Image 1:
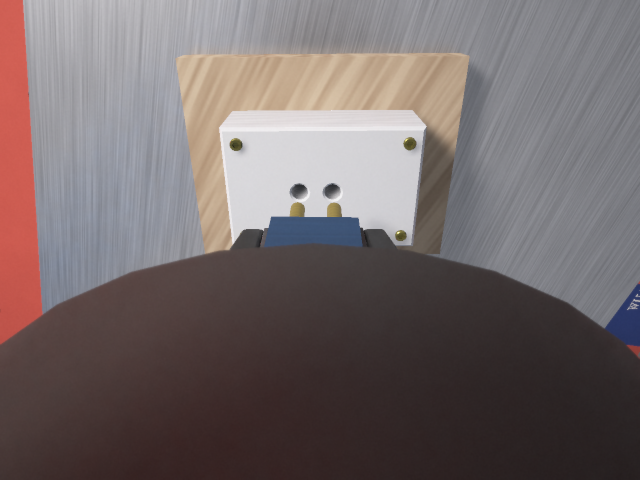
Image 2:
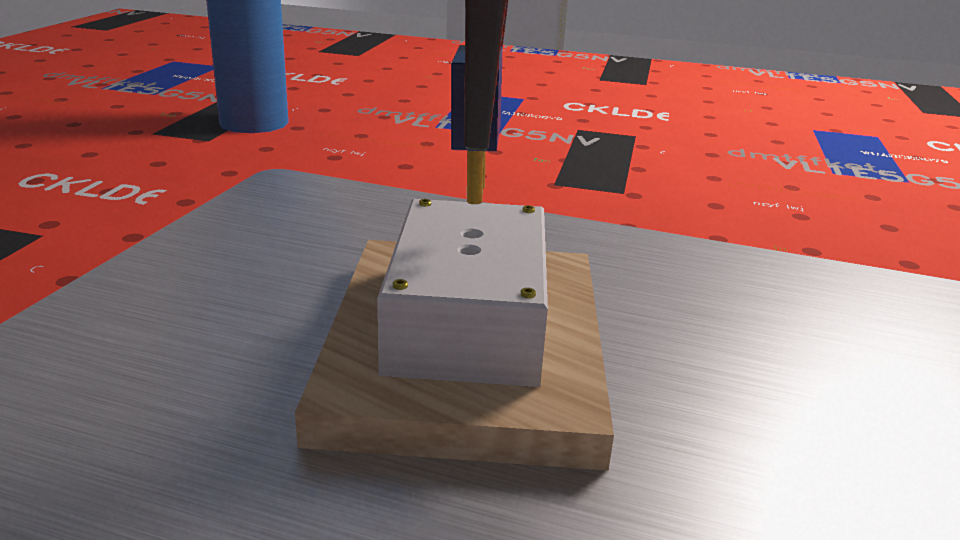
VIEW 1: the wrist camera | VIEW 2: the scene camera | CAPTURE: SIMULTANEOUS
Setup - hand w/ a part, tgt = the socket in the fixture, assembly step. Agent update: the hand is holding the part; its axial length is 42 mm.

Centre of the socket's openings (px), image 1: (316, 192)
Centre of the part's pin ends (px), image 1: (315, 208)
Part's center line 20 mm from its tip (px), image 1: (314, 239)
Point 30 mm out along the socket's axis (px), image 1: (315, 231)
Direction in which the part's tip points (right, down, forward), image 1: [0.02, -0.50, 0.87]
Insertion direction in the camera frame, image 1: [0.00, -0.47, 0.88]
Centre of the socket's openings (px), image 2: (470, 241)
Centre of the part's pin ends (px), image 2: (475, 194)
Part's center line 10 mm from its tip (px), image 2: (476, 163)
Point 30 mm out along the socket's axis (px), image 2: (474, 150)
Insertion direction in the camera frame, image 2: [-0.04, 0.89, 0.46]
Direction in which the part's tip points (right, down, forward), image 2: [-0.02, 0.89, 0.45]
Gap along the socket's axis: 16.0 mm
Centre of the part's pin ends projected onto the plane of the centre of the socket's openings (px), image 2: (473, 241)
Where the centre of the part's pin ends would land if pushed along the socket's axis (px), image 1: (316, 190)
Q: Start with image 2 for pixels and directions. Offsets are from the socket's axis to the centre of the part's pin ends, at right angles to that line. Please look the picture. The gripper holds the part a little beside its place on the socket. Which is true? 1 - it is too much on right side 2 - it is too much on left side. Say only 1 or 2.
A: 1
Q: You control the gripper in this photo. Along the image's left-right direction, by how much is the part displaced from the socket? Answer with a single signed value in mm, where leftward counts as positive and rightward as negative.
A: -1.0 mm
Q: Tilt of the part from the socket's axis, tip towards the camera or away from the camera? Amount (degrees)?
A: Towards, 1°
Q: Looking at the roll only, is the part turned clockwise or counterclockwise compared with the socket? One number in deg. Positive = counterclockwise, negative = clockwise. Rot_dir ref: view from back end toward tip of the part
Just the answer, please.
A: 0
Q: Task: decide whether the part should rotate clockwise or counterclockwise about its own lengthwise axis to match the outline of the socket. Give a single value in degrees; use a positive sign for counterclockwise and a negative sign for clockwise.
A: 0
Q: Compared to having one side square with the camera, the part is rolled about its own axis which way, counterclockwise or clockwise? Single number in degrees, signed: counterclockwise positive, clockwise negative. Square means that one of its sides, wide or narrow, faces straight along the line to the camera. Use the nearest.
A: -4
